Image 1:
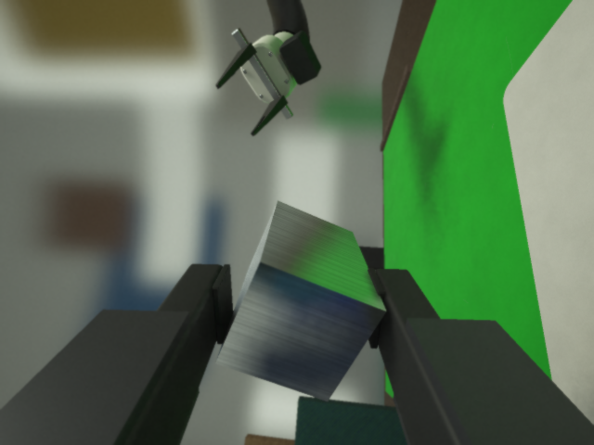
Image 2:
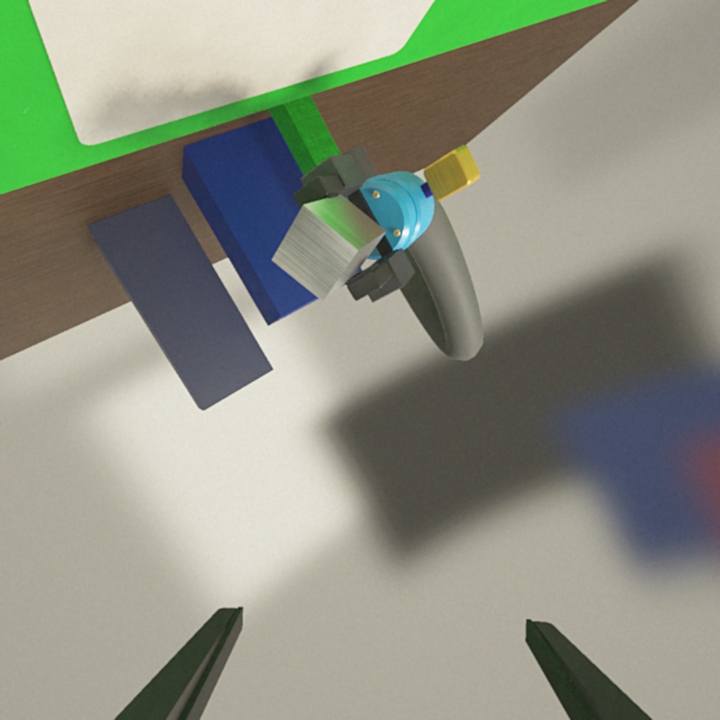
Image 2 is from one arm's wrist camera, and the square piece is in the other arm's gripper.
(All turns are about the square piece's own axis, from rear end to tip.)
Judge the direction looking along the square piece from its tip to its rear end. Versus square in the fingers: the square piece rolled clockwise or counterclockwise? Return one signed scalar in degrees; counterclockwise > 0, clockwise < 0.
22.4
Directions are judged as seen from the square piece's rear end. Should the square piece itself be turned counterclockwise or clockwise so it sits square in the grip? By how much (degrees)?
counterclockwise, 22.4 deg
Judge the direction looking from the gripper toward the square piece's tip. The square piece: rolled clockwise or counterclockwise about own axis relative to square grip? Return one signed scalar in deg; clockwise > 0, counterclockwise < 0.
22.4
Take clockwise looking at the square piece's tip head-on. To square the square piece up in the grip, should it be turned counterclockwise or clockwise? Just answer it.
clockwise
